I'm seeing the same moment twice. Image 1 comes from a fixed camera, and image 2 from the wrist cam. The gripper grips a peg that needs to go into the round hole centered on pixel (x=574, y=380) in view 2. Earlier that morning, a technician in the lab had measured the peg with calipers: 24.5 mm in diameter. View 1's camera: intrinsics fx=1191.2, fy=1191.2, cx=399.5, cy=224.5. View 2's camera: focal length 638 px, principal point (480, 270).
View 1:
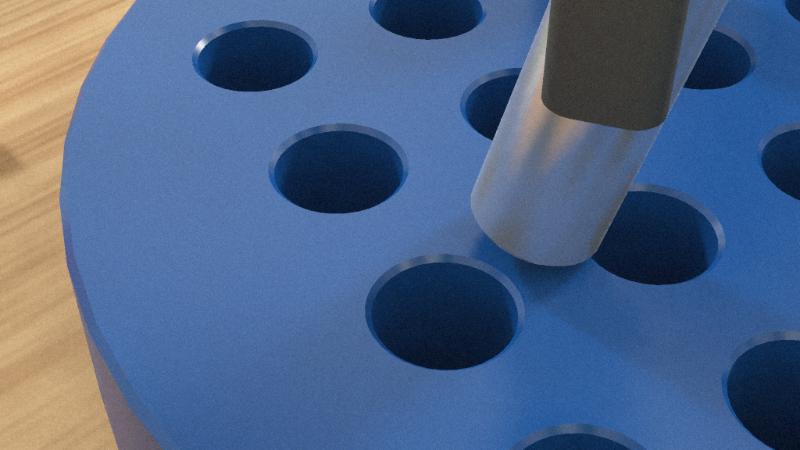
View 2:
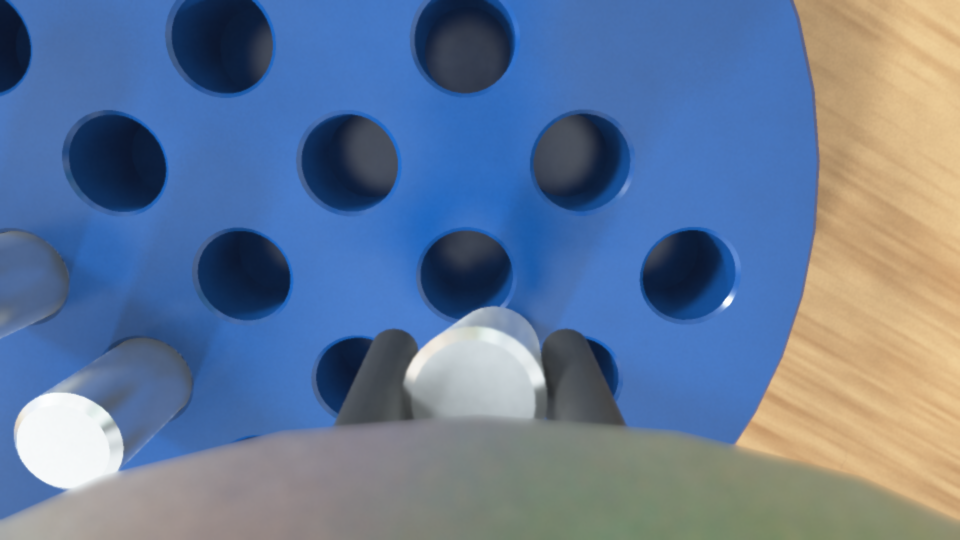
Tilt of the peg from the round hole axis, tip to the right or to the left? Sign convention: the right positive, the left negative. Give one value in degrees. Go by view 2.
+1.2
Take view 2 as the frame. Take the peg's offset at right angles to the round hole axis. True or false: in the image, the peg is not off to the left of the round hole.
False
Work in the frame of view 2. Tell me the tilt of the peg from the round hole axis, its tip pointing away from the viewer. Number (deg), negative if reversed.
+14.7
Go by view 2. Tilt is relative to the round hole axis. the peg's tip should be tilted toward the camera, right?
yes
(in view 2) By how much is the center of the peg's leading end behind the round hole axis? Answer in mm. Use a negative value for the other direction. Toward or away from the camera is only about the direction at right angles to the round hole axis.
-14.4
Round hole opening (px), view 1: (444, 309)
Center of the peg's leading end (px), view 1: (532, 224)
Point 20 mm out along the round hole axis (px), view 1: (448, 222)
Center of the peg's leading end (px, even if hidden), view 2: (494, 351)
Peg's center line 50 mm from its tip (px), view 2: (480, 383)
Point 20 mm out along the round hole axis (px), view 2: (586, 413)
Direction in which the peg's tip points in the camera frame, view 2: [0.07, 0.00, 1.00]
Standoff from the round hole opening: 2.8 mm
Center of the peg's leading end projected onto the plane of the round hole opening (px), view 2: (494, 347)
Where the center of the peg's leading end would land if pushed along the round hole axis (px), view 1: (531, 235)
